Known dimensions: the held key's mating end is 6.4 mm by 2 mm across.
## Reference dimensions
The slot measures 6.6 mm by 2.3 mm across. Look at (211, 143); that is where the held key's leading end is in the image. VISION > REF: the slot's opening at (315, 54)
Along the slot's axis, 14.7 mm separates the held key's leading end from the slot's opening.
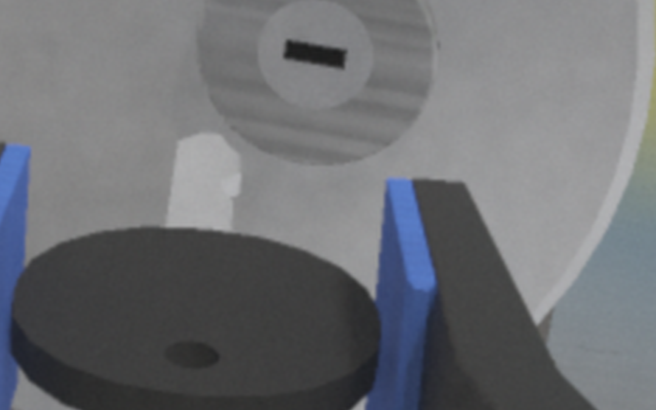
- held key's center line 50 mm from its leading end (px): (188, 394)
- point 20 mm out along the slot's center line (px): (297, 126)
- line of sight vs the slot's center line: 20.5°
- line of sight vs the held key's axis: 20.0°
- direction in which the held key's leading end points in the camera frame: [0.07, -0.16, 0.98]
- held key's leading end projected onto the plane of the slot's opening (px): (230, 89)
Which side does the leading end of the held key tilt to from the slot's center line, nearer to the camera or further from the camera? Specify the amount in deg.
further, 4.8°
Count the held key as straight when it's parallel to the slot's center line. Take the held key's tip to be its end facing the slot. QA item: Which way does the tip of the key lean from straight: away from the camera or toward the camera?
The tip leans 4.8° away from the camera.
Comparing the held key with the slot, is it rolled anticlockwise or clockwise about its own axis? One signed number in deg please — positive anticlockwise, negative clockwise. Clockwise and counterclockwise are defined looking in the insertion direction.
3.5
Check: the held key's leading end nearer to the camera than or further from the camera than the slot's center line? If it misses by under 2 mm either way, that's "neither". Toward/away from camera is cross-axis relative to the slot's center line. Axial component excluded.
further
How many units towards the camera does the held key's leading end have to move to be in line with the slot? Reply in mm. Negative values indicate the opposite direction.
7
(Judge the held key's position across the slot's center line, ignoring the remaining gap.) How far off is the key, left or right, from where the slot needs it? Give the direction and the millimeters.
8 mm left
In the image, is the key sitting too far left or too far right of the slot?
Left
